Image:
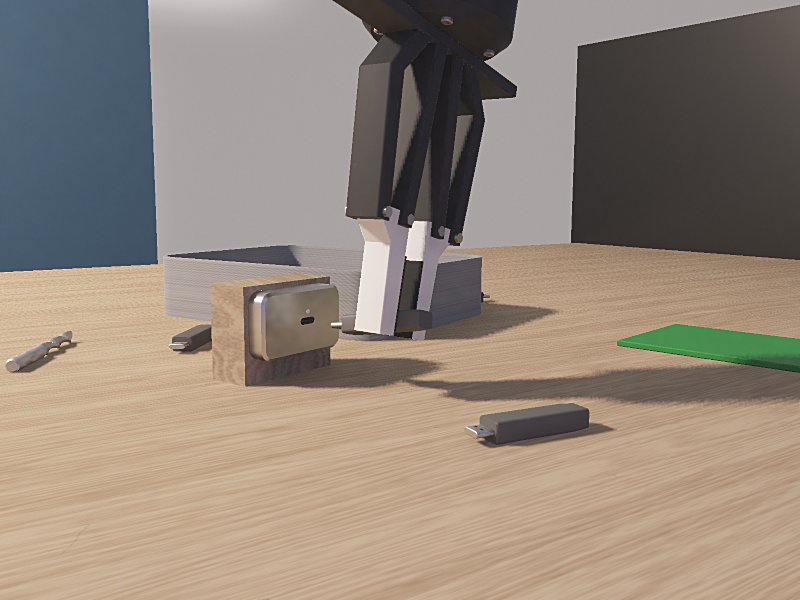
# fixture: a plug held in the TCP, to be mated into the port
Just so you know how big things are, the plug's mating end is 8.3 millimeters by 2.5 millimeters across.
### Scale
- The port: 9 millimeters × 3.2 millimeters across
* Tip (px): (336, 326)
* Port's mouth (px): (307, 320)
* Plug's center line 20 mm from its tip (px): (372, 323)
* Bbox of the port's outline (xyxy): [300, 316, 314, 324]
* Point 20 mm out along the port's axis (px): (340, 325)
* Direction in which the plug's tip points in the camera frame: [-0.82, 0.08, 0.57]
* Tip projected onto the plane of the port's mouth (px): (311, 322)
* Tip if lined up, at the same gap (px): (332, 324)
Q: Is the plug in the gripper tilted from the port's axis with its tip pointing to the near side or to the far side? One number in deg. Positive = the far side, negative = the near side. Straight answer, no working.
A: -1
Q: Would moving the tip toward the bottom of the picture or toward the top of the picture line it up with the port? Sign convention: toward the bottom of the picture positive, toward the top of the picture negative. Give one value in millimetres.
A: -0.6
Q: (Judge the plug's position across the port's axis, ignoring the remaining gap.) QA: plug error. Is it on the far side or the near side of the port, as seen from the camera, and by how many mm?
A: Far side, 2.7 mm
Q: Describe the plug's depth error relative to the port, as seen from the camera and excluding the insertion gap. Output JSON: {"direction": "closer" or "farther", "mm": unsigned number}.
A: {"direction": "farther", "mm": 2.7}
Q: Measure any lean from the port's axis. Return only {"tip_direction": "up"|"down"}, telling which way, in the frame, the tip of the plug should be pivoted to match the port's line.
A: {"tip_direction": "up"}
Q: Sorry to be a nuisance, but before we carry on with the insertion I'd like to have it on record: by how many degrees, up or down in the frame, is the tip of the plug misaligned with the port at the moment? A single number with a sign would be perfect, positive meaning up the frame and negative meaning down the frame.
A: -10°
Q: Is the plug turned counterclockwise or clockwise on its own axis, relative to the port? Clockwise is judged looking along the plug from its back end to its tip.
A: Clockwise
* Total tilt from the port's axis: 10 deg
